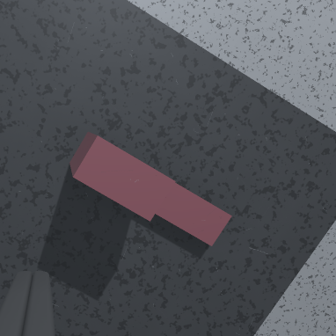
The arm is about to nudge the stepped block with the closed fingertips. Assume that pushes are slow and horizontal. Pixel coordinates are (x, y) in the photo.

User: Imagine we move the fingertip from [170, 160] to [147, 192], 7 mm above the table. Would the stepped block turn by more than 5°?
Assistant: Yes.
